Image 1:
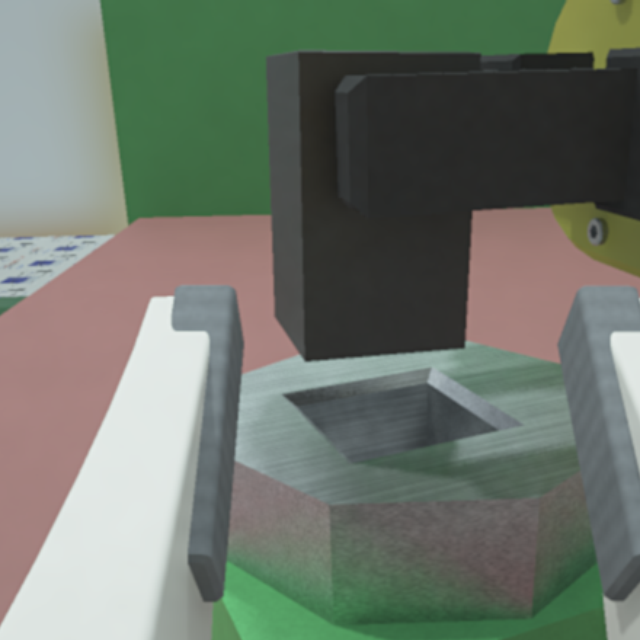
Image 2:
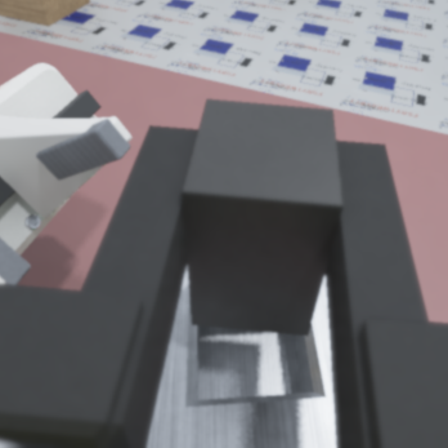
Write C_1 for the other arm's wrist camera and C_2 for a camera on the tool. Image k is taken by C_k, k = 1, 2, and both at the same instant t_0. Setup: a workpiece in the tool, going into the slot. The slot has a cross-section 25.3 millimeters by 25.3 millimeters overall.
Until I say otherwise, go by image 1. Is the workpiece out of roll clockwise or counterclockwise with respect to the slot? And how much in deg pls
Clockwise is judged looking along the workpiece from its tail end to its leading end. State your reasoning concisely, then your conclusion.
Across its leading end, its midline runs from (288, 338) to (436, 326)
Matched to the slot, that would run from (291, 341) to (431, 324)
So it's rolled about 9° clockwise
Answer: clockwise, 9°
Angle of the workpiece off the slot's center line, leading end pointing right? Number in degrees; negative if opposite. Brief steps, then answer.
Leading end at (364, 332)
30 mm back along its center line: (365, 127)
If it were straight, that would be at (360, 127)
The difference has a component of 5.3 px right
At about 7.13 px/mm, that's 5.3 / 7.13 = 0.7 mm
Its tail end leans asin(0.7 / 30) = 1° that way, so its leading end points left
Answer: -1
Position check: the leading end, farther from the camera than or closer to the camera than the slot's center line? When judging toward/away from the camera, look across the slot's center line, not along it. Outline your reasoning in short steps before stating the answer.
Image 1: leading end at (364, 332), slot at (396, 408)
Image 2: leading end at (254, 279), slot at (251, 333)
Let g be the gap along the axis, d the offset away from image 1's camera, and s the offset to the right in image 1
s ≈ -5.0 mm
In image 1 it looks 11.7 mm out along the axis: 0.92 g + 0.39 d + 0.01 s = 11.7
In image 2 it looks -0.4 mm across the axis (right is positive): 0.96 d - 0.29 s = -0.4
Solving: g = 13.6 mm, d = -1.9 mm
Answer: closer
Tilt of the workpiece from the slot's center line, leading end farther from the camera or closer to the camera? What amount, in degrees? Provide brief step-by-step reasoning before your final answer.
If it were straight, the workpiece would be seen about 72° from end-on
It's seen about 73° from end-on
Its tail end leans 73 - 72 = 1° farther from the camera, so its leading end points closer to the camera
Answer: closer, 1°
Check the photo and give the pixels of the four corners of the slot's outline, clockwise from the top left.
(296, 396), (427, 372), (506, 422), (356, 455)
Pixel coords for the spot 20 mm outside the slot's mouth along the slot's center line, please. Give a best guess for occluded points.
(395, 288)
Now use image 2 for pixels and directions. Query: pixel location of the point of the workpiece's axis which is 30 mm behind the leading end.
(262, 185)
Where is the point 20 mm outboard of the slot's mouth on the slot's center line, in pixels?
(255, 283)
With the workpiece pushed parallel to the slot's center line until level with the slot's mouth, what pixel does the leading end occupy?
(251, 312)
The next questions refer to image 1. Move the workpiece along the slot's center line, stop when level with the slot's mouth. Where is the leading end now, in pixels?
(365, 413)
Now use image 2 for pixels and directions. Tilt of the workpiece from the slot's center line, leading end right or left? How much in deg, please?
left, 1°
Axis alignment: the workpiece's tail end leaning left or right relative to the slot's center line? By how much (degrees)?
right, 1°
